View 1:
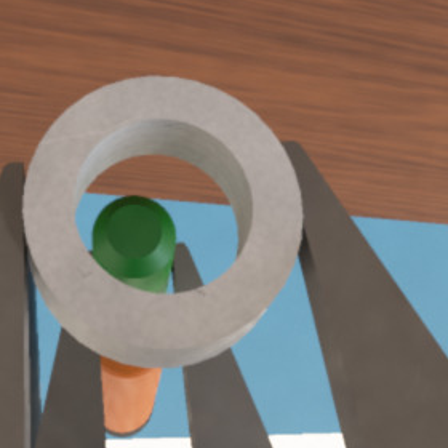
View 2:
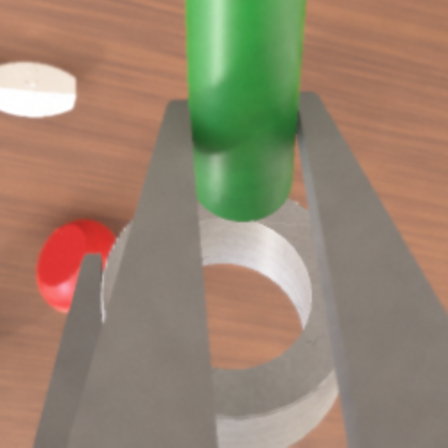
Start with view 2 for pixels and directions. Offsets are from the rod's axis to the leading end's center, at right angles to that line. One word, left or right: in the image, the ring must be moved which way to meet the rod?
right
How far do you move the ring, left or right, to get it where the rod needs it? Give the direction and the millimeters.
1.2 mm right
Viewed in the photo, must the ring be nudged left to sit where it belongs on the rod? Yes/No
No
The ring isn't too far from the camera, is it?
No, it isn't.
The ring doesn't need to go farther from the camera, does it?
Yes, it does.
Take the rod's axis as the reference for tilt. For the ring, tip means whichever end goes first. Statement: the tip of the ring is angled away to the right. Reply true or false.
true
